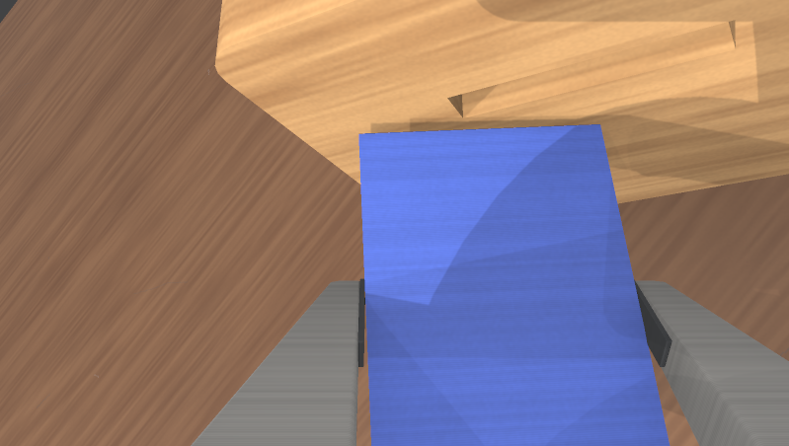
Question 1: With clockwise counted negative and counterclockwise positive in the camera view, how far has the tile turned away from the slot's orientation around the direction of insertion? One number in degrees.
-28°
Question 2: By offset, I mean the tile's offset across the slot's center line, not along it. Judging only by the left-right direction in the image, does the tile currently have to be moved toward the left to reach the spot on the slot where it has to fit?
No
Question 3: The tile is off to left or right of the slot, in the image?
Left
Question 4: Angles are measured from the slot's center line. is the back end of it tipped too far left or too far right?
right
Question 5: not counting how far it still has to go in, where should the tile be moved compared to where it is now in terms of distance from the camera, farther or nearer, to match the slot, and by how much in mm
nearer, 9 mm
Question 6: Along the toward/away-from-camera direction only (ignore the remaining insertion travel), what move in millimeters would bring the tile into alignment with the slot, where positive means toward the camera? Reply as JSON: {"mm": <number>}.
{"mm": 9}
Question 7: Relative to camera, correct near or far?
Near
